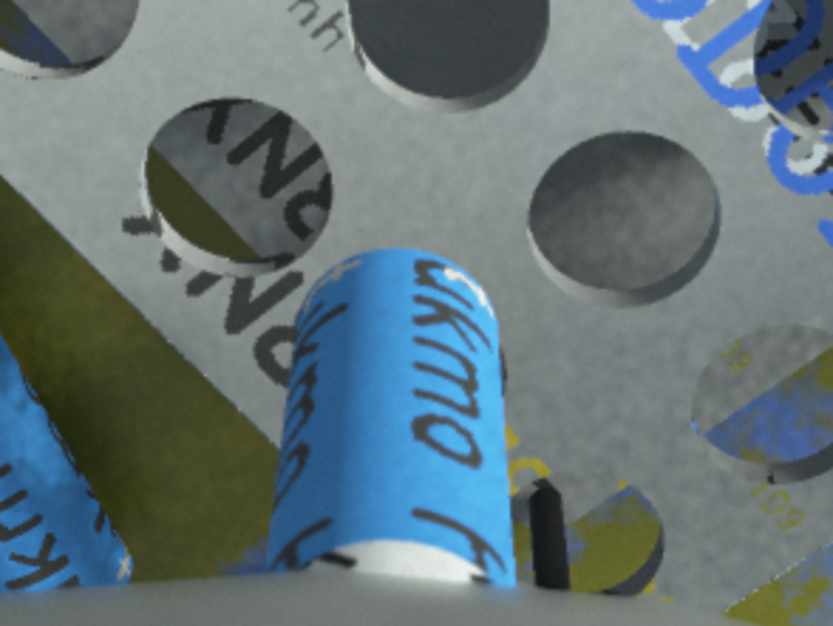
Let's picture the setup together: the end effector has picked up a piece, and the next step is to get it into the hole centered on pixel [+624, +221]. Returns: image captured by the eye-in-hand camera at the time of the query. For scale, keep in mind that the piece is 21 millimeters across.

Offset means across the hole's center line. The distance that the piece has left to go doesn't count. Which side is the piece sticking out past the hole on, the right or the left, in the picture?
left
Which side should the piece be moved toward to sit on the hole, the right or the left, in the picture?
right
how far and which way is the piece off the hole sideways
25.3 mm left
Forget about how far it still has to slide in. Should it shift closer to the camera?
Yes
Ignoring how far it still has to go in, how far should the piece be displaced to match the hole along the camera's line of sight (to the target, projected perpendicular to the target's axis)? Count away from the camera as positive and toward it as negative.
-2.7 mm
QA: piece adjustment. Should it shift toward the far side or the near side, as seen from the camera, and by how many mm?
Near side, 2.7 mm
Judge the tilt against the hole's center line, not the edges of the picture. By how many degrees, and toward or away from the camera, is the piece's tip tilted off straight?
4 degrees, toward the camera.
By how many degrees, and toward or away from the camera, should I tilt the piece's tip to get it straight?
4 degrees, away from the camera.
